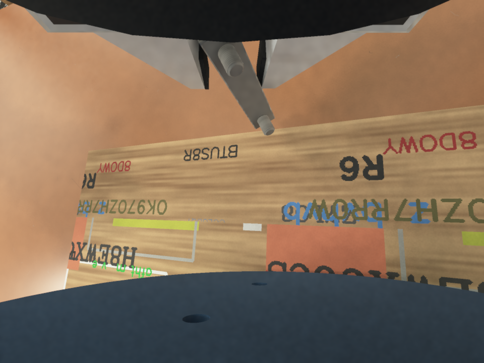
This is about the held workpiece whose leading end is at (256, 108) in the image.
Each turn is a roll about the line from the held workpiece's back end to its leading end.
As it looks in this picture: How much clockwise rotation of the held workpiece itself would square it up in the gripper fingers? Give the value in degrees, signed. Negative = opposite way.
22

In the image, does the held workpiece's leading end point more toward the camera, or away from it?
Toward

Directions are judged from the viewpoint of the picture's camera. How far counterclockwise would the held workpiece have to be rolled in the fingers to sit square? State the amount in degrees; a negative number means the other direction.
-22
